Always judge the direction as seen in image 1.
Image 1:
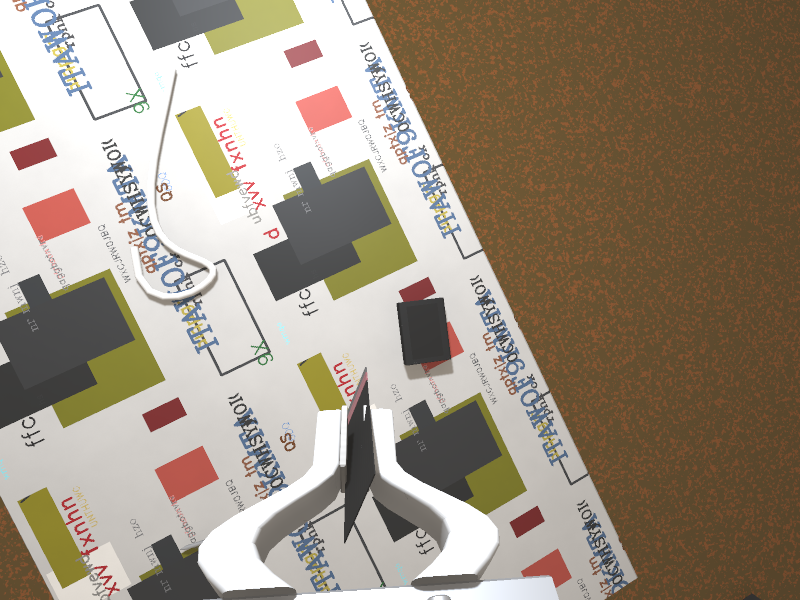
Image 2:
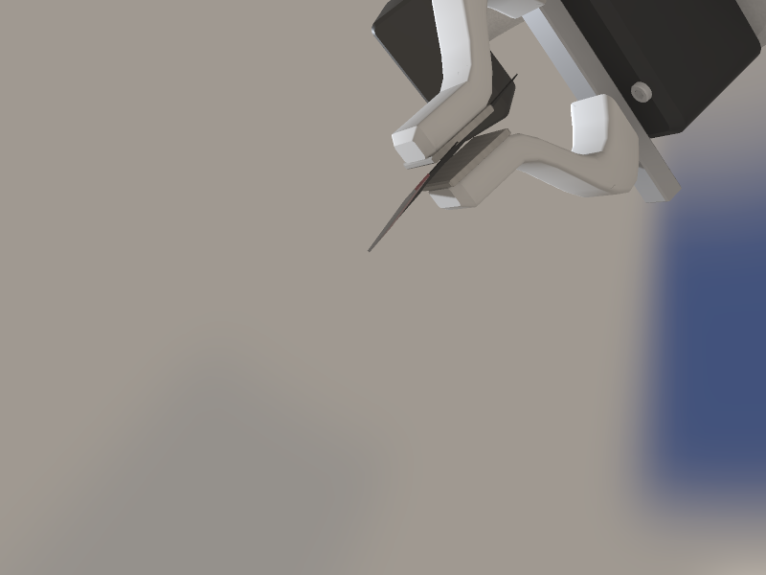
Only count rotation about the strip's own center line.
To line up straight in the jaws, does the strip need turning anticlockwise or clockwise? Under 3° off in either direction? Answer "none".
anticlockwise

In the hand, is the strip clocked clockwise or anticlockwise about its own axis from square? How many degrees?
19.9° clockwise

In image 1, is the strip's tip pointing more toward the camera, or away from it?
away
